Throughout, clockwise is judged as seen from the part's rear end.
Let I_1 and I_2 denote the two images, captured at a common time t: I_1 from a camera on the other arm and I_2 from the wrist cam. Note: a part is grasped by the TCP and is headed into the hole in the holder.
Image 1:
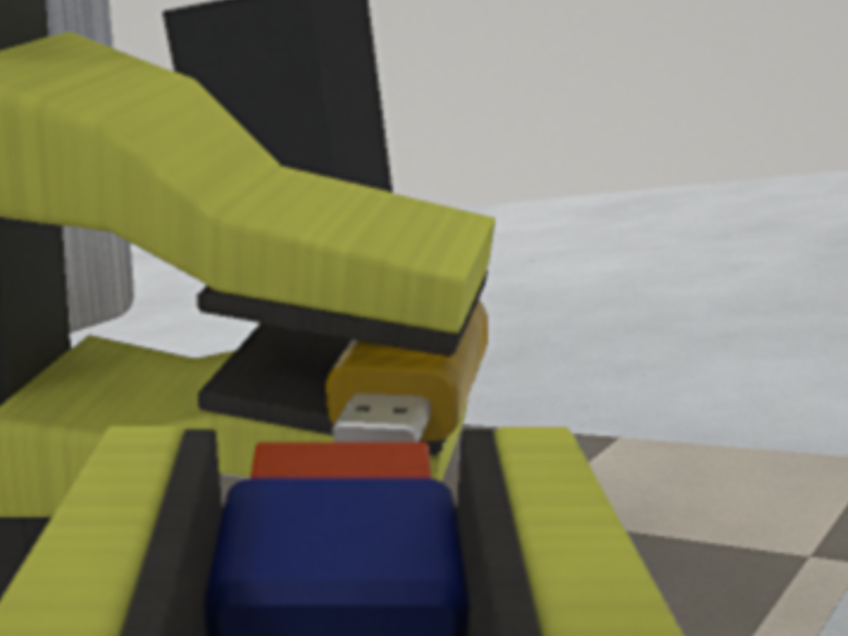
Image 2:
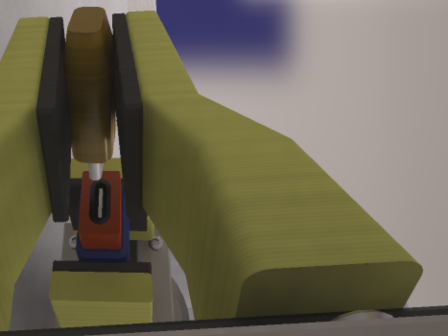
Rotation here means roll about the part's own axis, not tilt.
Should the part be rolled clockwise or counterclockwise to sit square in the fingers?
Counterclockwise
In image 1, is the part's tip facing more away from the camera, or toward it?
Toward
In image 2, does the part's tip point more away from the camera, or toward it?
Away
